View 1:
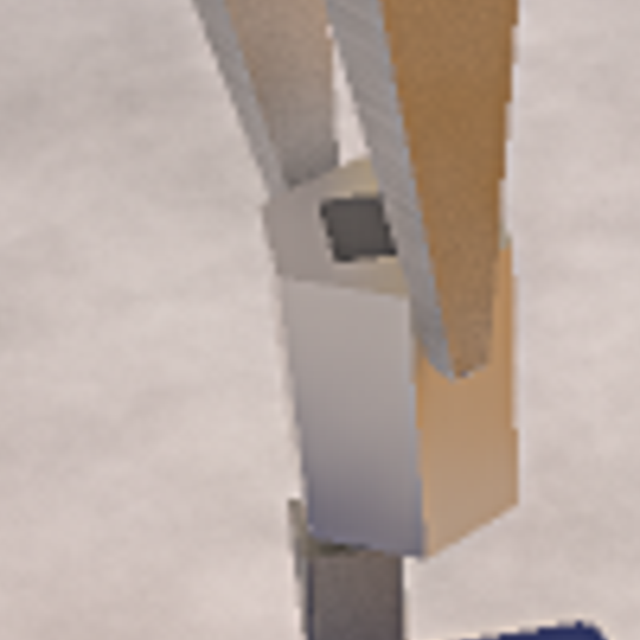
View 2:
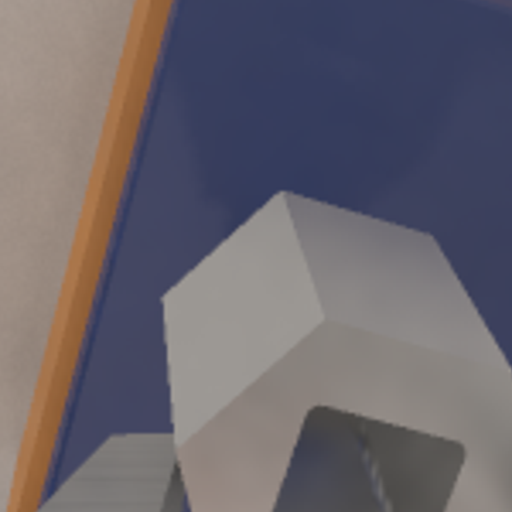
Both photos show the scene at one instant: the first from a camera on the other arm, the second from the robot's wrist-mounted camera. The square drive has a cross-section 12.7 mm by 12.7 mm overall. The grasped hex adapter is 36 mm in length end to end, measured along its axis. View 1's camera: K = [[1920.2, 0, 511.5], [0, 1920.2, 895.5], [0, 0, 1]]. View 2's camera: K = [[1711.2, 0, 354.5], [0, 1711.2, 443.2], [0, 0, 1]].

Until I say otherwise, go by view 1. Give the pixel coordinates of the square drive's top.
[343, 522]

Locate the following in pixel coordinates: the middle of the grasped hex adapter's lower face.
[404, 485]

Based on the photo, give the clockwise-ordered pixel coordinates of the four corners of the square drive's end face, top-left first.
[285, 500], [383, 485], [403, 544], [302, 560]

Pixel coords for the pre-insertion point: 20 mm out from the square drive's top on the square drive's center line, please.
[331, 385]

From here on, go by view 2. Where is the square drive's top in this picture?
[301, 408]

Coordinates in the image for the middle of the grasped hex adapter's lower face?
[313, 338]

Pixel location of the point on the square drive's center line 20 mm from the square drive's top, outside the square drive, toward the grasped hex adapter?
[318, 487]

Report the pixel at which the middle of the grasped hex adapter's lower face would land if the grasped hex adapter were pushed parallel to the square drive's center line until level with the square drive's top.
[311, 328]

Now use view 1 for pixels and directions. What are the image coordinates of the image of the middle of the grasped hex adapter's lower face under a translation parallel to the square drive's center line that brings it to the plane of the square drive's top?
[405, 505]

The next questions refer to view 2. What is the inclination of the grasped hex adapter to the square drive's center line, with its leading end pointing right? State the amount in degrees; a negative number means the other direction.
-1

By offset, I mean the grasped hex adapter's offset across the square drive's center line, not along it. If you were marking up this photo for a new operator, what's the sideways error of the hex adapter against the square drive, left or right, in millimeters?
Right, 2.7 mm

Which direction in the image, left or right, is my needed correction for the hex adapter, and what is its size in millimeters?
Left, 2.7 mm

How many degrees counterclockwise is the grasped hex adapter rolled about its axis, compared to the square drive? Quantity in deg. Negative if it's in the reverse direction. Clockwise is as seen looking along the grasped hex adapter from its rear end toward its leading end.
-1

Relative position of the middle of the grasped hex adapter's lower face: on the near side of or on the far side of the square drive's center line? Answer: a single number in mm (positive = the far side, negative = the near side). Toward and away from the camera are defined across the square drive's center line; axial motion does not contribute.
-7.9

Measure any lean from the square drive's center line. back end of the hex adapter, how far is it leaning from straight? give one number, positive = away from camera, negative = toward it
+2°

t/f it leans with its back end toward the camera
false

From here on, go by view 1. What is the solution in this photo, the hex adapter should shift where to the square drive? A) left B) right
A
